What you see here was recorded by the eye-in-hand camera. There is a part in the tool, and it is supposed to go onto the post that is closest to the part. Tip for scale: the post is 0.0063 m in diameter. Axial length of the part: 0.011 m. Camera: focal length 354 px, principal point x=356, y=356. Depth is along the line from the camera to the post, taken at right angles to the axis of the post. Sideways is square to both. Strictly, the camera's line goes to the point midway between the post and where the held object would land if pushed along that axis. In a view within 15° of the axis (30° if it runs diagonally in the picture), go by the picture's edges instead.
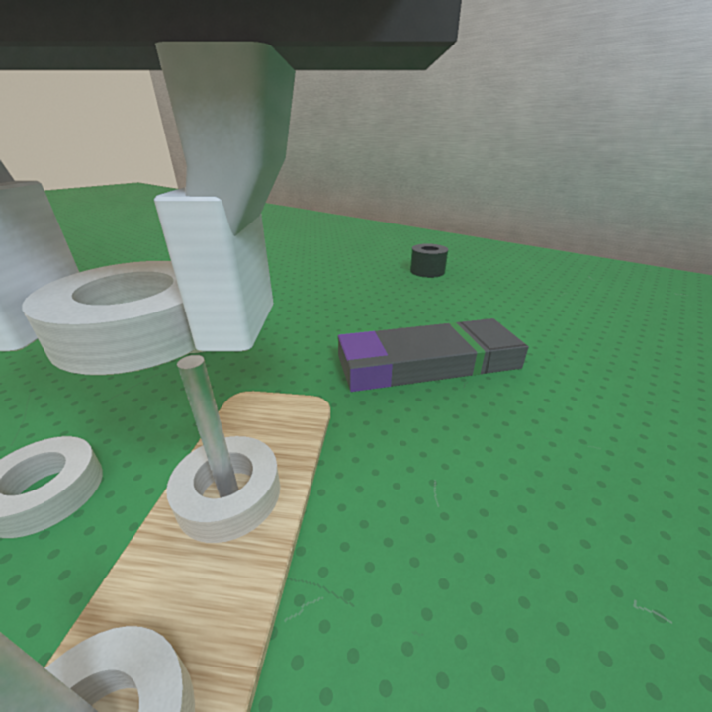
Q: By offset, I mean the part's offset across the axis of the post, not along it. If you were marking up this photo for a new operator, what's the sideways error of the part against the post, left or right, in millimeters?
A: Left, 8 mm
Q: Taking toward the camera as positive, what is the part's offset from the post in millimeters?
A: 3 mm
